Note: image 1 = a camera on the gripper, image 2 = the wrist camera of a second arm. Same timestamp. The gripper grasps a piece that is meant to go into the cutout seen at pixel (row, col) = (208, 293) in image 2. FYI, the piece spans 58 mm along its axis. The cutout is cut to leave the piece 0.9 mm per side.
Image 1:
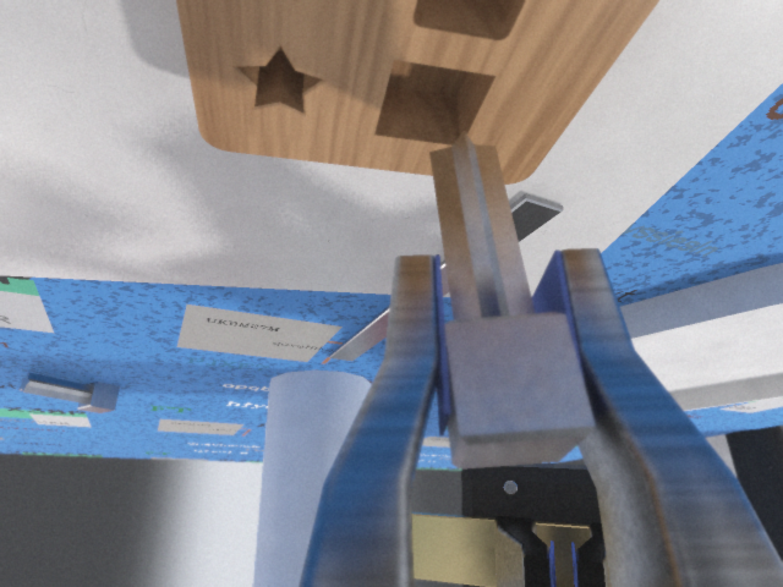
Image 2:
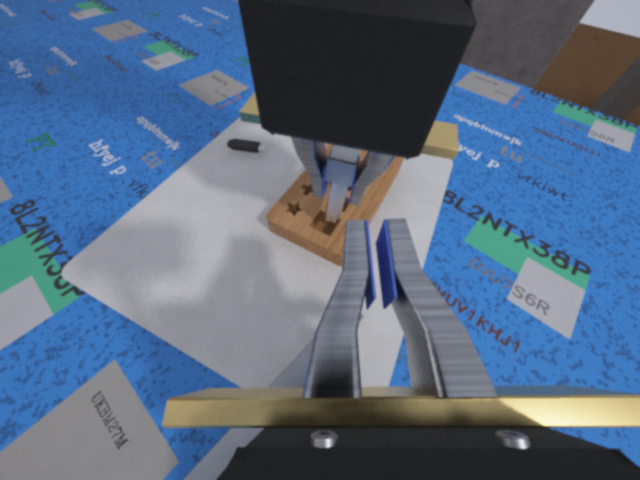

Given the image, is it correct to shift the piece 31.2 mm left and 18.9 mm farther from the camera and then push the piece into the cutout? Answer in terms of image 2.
Not yet. Tilt the piece's back end 4° left and 4° closer to the camera, pivoting on its tip. Turn it 15° clockwise, as seen from its back end. Then make that move, and guide it straight in.
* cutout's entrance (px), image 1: (279, 85)
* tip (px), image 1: (461, 156)
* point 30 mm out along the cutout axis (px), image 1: (266, 214)
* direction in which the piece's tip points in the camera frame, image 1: [-0.06, -0.86, 0.50]
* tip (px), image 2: (331, 217)
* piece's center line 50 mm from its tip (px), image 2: (342, 164)
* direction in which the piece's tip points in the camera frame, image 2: [-0.10, 0.60, 0.79]
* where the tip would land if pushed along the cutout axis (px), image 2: (330, 225)
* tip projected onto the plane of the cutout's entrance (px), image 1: (457, 113)
